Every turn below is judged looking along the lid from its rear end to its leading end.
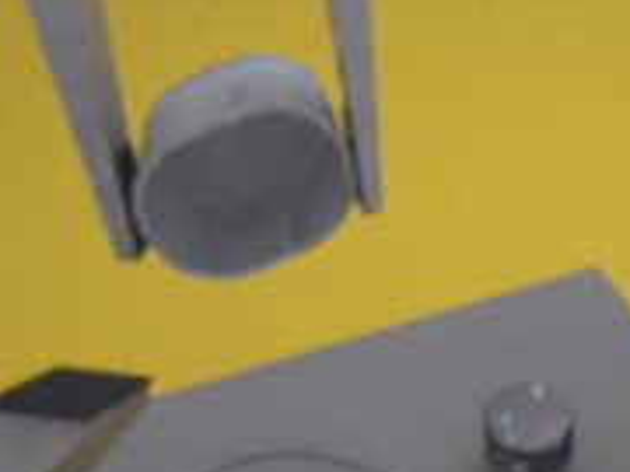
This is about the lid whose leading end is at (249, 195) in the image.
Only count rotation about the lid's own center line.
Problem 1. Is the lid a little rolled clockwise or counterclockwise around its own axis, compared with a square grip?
Clockwise
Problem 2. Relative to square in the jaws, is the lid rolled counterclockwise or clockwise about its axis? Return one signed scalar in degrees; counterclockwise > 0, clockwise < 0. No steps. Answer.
-13.6
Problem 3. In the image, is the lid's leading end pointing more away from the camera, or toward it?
Toward
